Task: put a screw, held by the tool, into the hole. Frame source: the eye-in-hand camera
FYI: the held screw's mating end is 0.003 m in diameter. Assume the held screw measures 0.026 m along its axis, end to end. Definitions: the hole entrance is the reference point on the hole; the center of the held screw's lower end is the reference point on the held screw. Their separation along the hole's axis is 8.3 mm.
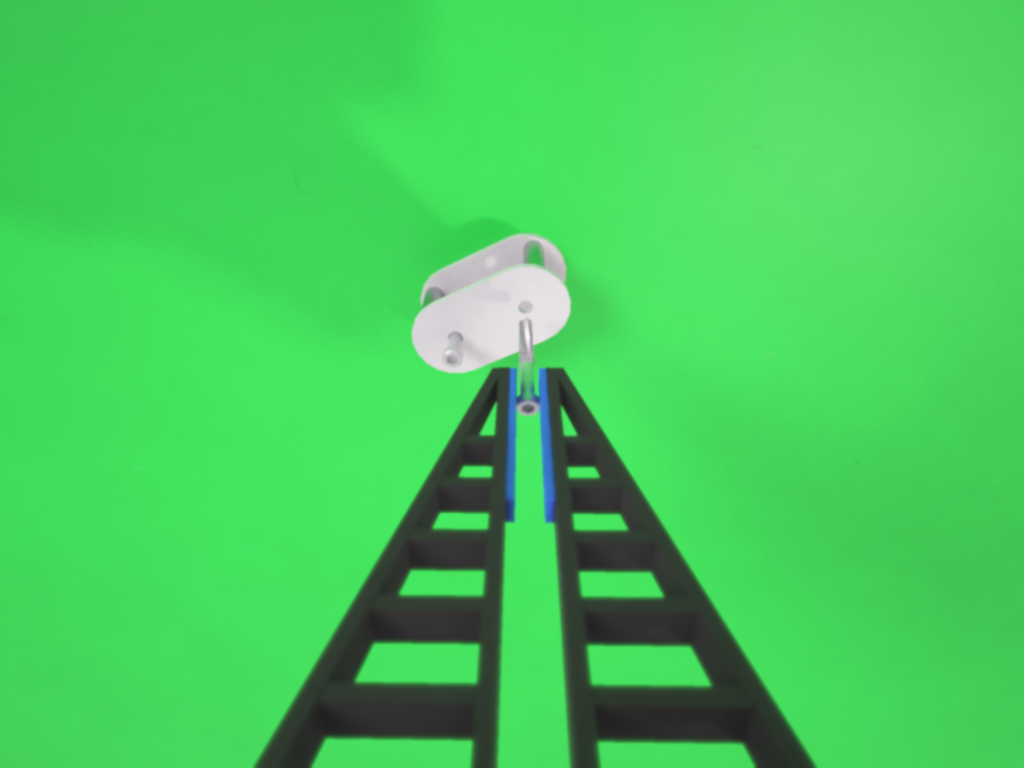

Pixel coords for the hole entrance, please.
(525, 307)

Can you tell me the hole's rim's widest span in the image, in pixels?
15

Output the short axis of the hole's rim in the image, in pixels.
13

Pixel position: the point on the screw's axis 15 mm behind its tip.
(526, 370)

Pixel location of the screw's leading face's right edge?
(532, 322)

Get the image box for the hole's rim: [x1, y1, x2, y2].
[518, 300, 533, 313]

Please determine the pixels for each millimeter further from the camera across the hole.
3.8

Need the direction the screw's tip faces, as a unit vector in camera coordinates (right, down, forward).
[0.00, -0.70, 0.71]

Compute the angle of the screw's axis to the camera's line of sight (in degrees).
39

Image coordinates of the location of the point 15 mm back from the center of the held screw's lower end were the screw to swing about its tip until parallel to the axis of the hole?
(526, 362)

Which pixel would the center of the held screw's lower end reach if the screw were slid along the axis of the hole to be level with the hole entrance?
(525, 303)

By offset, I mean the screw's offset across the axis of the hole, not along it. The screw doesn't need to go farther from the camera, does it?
Yes, it does.

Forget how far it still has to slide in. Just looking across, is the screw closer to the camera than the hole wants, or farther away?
closer

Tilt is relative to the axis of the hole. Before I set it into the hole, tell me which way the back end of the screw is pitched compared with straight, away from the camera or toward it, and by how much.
Away from the camera by 7°
